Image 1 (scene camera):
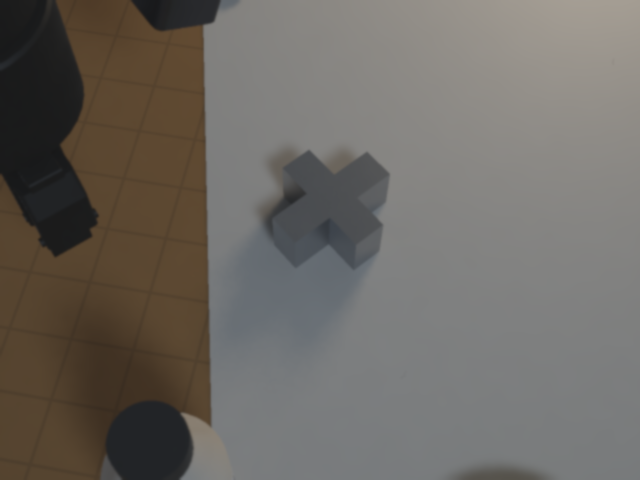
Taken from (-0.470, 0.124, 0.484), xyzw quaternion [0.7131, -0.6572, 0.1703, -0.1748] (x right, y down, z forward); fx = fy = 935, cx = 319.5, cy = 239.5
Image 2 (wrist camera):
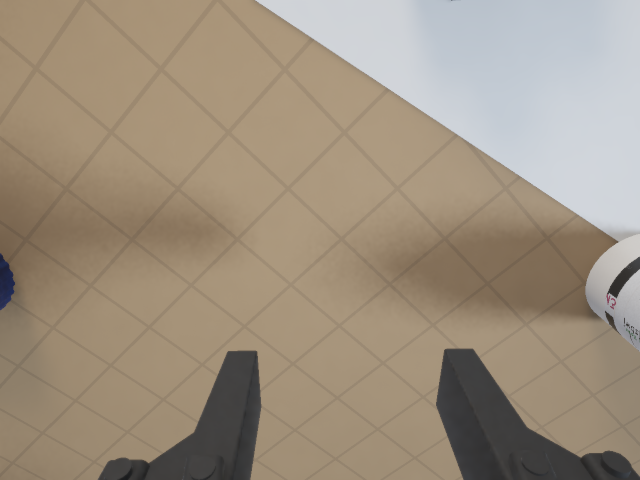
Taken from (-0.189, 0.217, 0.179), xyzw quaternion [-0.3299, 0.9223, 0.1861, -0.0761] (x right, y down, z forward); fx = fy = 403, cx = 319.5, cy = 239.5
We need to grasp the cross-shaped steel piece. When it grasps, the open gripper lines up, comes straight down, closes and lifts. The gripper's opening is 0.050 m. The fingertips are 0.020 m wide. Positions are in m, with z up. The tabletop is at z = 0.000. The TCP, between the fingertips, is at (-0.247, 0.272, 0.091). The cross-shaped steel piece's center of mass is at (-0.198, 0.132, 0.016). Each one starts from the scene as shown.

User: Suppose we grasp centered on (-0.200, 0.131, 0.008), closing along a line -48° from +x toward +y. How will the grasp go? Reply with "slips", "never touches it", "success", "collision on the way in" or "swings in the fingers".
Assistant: collision on the way in

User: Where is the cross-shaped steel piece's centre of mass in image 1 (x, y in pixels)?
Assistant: (331, 209)

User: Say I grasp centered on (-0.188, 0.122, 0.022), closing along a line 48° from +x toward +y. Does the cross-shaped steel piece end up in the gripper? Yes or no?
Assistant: No

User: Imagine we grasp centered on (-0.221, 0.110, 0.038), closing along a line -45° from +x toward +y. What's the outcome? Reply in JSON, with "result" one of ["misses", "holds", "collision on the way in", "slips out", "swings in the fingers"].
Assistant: {"result": "misses"}

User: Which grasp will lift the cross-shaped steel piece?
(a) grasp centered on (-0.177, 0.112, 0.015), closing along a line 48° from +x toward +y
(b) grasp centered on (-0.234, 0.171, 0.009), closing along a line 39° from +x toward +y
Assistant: (a)
